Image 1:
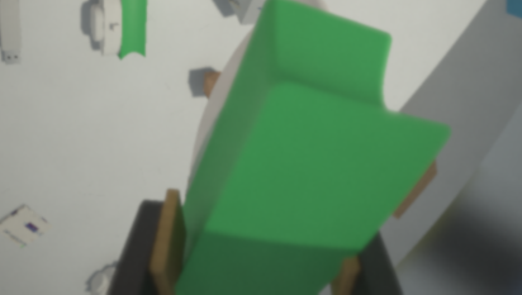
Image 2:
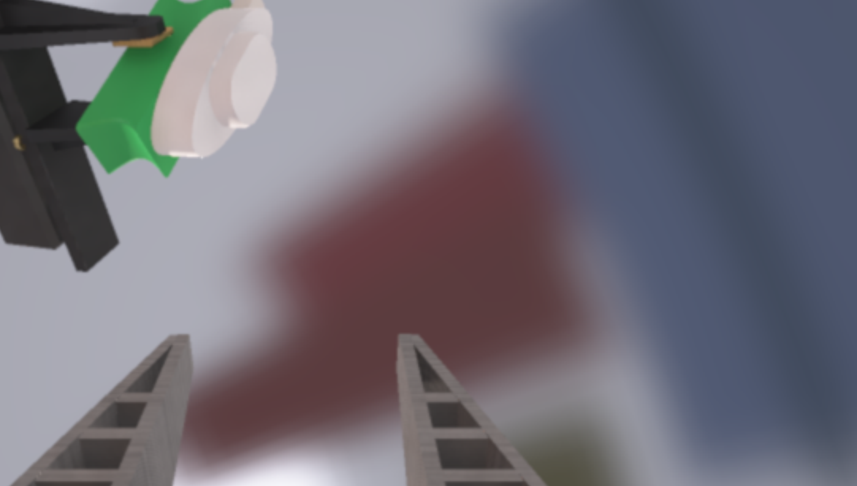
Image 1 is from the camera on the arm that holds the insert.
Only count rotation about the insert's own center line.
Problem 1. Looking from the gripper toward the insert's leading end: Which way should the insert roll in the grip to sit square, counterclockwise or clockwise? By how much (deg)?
counterclockwise, 20°

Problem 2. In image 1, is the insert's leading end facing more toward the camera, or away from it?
away

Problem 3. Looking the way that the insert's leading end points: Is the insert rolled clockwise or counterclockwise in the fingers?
clockwise

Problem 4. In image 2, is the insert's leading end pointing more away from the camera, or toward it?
toward

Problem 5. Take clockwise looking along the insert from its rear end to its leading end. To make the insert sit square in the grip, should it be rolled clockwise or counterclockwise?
counterclockwise
